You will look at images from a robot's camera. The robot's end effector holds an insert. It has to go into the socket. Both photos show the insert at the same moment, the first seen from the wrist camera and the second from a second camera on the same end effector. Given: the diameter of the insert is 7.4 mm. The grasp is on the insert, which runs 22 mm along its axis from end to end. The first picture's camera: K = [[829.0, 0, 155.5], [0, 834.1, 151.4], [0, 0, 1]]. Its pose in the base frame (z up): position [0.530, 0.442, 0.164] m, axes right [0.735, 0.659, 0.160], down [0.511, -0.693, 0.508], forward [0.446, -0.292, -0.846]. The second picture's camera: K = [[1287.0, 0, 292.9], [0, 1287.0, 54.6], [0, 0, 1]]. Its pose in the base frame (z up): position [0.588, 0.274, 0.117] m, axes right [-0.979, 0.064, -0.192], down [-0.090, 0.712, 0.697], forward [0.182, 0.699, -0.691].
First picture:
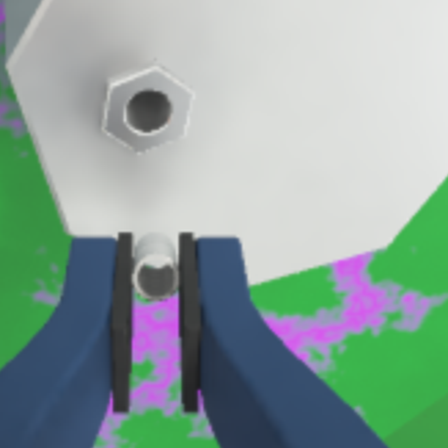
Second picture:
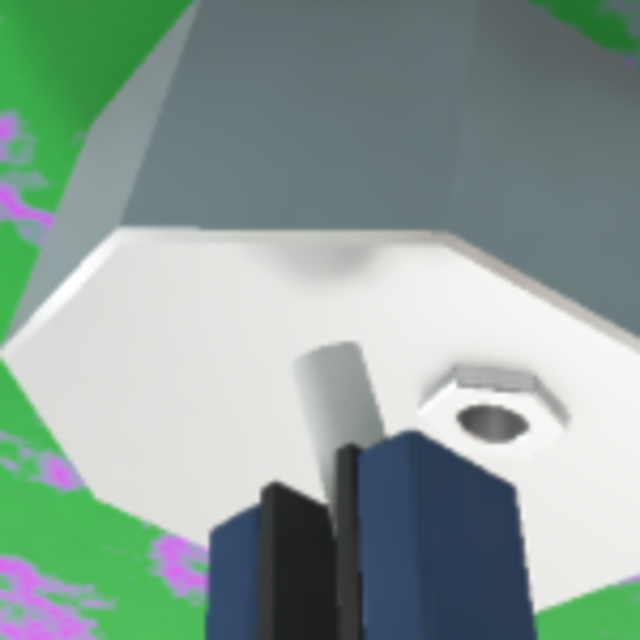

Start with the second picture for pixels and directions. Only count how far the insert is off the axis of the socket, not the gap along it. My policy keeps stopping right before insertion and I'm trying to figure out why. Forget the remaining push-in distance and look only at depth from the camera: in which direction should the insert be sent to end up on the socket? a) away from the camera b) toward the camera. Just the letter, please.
a
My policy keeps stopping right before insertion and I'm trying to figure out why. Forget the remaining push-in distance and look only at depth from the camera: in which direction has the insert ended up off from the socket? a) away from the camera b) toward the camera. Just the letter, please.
b
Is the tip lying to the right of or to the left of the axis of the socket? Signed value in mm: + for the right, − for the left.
-18
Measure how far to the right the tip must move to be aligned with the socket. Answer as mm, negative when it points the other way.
+18
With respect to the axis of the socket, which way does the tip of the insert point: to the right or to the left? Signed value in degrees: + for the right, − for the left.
-25.5
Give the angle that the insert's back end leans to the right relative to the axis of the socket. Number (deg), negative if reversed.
+25.5
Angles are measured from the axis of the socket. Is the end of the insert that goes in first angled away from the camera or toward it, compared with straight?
toward
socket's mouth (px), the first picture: (148, 112)
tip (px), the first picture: (155, 252)
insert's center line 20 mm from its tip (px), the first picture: (156, 275)
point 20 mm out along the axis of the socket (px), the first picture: (169, 176)
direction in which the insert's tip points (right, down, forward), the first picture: [-0.01, -0.05, 1.00]
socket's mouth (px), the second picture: (492, 424)
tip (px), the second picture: (325, 356)
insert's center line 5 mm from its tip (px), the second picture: (339, 404)
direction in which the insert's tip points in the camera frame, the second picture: [-0.25, -0.83, 0.50]
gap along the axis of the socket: 6 mm
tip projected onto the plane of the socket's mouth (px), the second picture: (335, 309)
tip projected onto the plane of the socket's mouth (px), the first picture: (150, 233)
